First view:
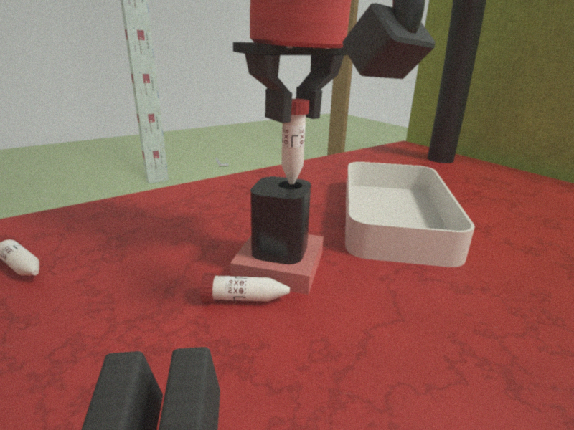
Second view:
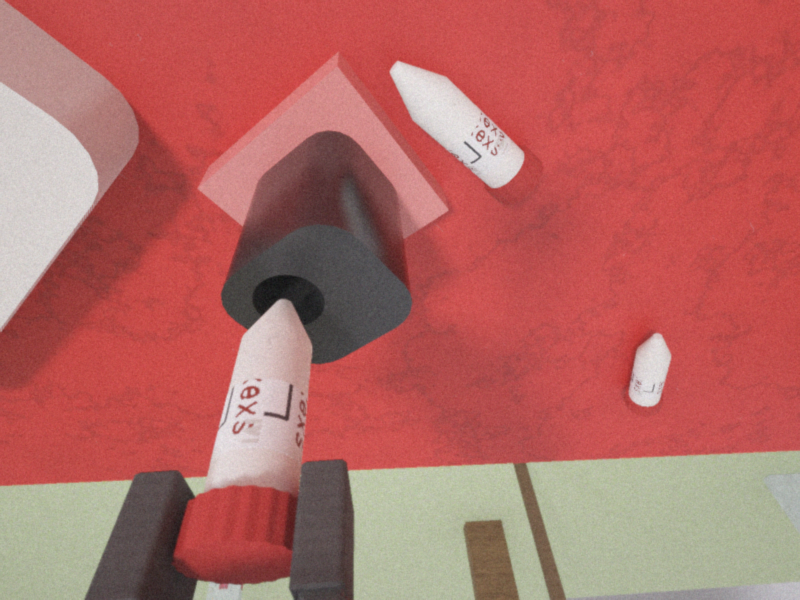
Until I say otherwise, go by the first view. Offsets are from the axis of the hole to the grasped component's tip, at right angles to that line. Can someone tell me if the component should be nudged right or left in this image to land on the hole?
It should be nudged left.
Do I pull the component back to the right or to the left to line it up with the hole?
left
